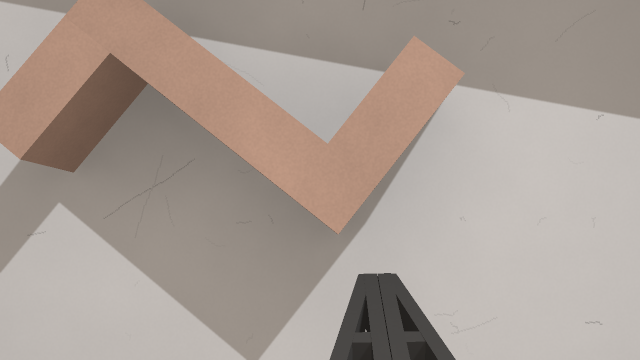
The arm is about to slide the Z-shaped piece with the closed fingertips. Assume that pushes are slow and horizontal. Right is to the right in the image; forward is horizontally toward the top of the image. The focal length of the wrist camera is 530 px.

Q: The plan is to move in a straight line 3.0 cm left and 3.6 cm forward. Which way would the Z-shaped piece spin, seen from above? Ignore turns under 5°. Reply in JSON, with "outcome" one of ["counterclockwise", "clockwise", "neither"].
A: {"outcome": "neither"}

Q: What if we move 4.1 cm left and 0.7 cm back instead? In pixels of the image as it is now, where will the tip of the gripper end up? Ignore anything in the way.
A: (219, 317)
